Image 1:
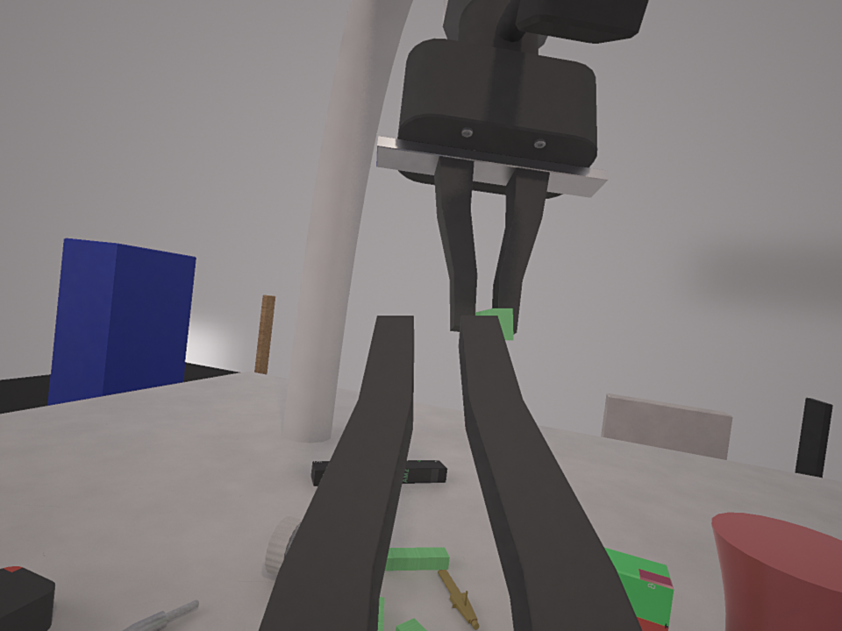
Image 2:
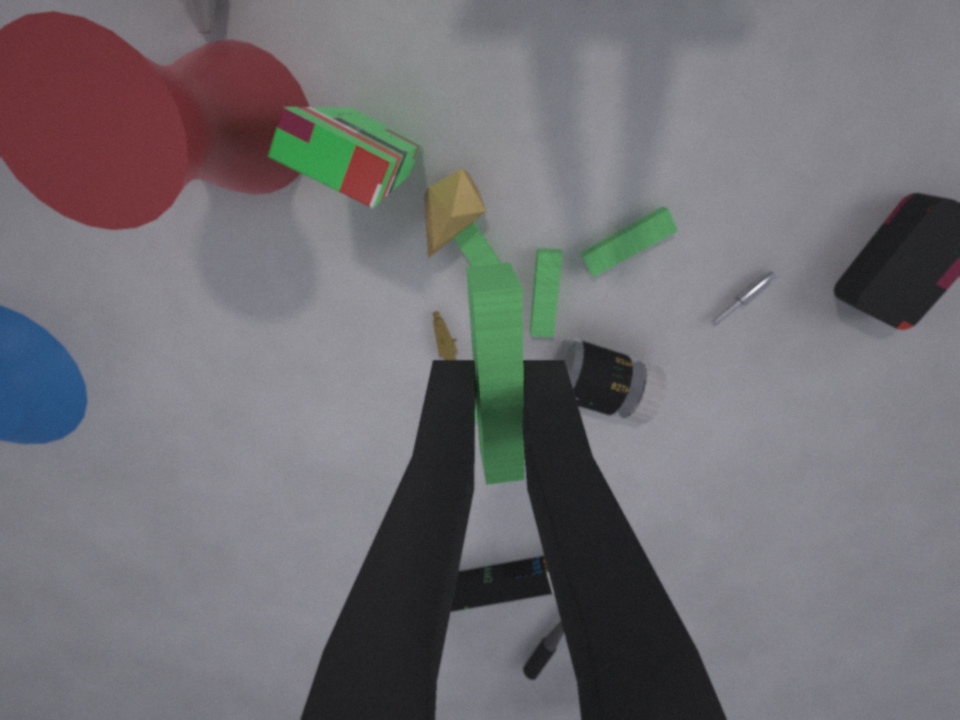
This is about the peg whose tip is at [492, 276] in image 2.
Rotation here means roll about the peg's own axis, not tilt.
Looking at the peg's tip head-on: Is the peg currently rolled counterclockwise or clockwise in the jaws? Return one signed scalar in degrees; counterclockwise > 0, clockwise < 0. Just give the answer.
7

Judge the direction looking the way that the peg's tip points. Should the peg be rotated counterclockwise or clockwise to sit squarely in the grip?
Counterclockwise
